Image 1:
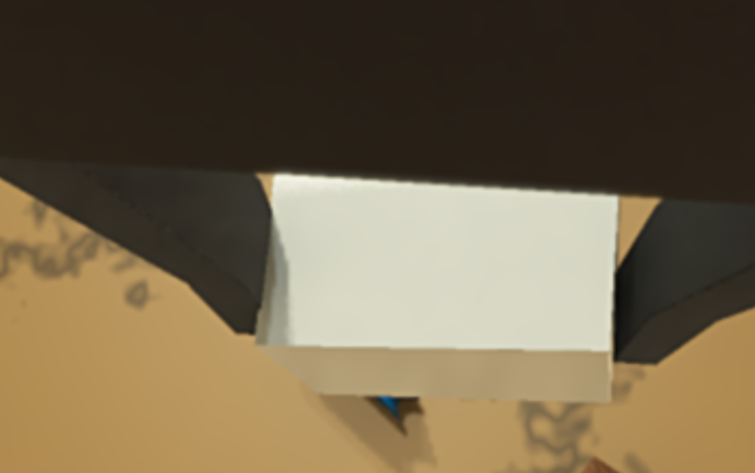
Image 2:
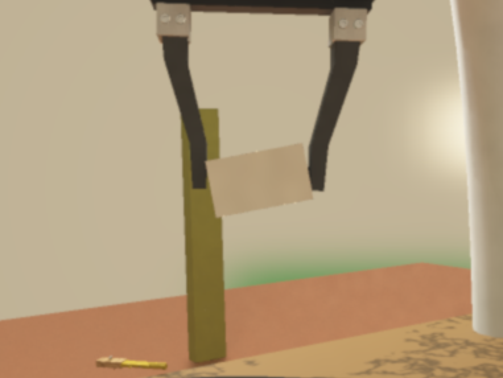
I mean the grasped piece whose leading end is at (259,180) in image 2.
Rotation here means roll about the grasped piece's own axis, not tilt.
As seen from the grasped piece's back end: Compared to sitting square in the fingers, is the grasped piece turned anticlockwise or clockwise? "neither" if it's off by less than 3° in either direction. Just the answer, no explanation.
clockwise
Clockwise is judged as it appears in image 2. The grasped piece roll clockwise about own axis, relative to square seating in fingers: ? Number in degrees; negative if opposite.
-12
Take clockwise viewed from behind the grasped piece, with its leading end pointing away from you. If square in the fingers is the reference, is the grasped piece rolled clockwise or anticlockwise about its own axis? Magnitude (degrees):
12° clockwise
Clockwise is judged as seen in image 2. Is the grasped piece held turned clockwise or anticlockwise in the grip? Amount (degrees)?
12° anticlockwise
